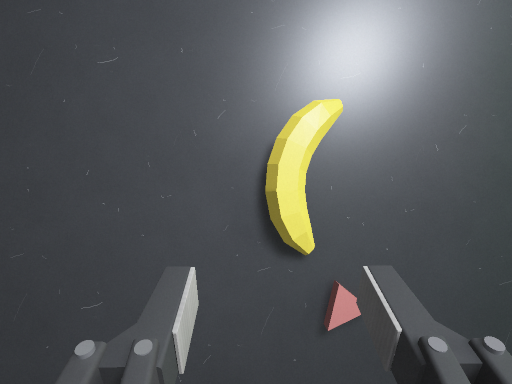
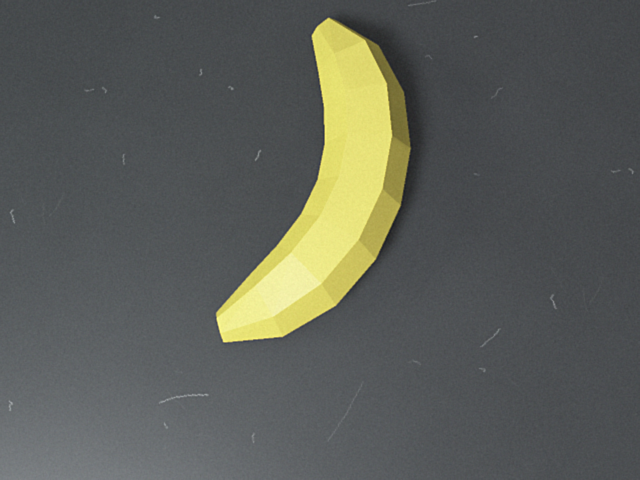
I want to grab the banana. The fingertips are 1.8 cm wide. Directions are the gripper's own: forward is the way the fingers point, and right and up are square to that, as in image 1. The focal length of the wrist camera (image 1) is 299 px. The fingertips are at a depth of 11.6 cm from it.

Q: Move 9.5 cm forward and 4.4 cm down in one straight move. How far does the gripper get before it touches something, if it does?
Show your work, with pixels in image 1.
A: Path of the gripper's tip: (278, 285) to (265, 243)
Height above the table: 14.2 cm to 3.7 cm
Nothing is in the way.
Answer: All the way

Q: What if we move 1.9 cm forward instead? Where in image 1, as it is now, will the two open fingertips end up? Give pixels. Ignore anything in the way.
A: (203, 256) and (344, 255)

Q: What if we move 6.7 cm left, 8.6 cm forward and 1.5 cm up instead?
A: (110, 173) and (211, 172)

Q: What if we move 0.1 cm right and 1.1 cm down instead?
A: (200, 306) and (357, 305)

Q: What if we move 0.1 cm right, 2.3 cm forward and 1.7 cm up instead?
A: (205, 218) and (349, 217)

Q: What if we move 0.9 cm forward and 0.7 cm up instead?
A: (199, 255) and (354, 255)

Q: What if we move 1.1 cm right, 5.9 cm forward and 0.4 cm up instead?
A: (233, 206) and (345, 206)

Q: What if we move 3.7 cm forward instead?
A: (209, 234) and (334, 233)
